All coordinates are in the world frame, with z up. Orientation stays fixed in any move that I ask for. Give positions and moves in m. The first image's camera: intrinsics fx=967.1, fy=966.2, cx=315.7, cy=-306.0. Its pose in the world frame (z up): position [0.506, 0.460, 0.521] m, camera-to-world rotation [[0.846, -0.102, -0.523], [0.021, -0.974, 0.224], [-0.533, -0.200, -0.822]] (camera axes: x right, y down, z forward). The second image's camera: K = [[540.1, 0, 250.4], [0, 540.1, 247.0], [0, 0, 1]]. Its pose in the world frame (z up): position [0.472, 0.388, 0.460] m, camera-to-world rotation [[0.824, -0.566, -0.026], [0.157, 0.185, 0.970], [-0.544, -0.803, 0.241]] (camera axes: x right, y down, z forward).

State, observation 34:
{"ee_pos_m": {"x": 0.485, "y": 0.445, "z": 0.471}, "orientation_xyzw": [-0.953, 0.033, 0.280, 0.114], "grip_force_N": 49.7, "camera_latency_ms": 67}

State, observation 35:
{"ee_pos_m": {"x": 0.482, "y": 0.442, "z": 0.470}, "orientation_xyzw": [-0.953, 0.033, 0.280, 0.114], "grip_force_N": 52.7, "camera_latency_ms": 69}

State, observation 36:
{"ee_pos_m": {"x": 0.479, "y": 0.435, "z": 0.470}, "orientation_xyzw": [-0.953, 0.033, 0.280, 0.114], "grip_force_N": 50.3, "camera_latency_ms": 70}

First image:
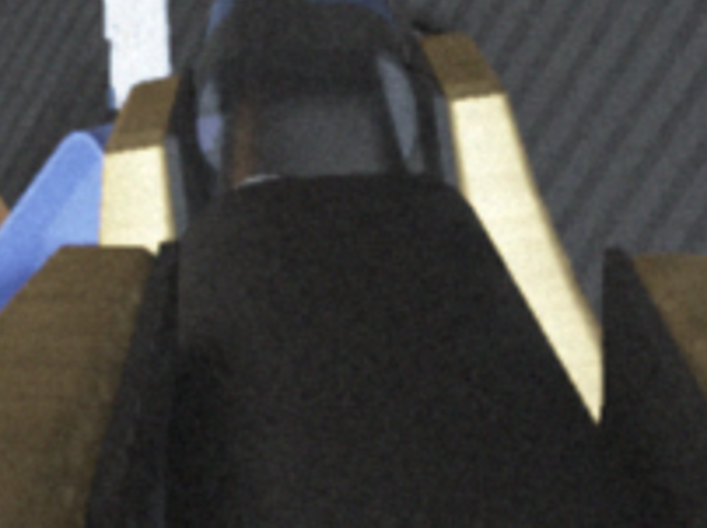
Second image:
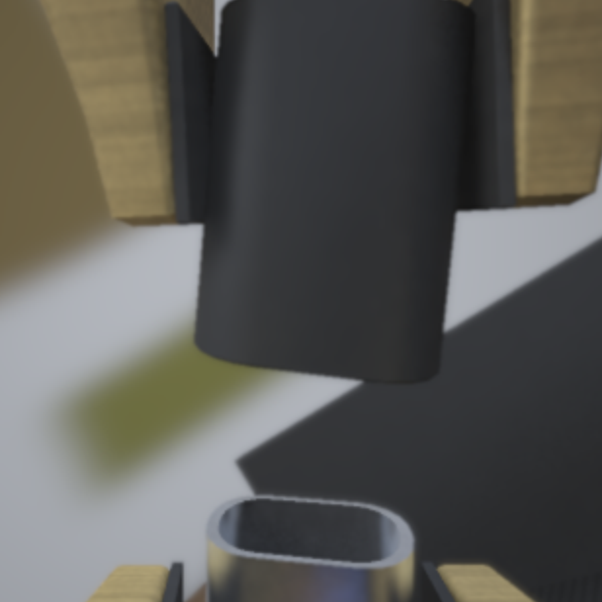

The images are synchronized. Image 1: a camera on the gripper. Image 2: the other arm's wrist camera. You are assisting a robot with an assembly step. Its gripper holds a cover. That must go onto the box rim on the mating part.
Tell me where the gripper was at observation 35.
{"x": 0.482, "y": 0.442, "z": 0.470}
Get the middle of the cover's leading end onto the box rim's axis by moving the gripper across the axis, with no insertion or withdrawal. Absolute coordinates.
{"x": 0.478, "y": 0.430, "z": 0.469}
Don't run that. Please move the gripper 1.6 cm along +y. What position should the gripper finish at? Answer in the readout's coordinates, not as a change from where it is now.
{"x": 0.479, "y": 0.451, "z": 0.470}
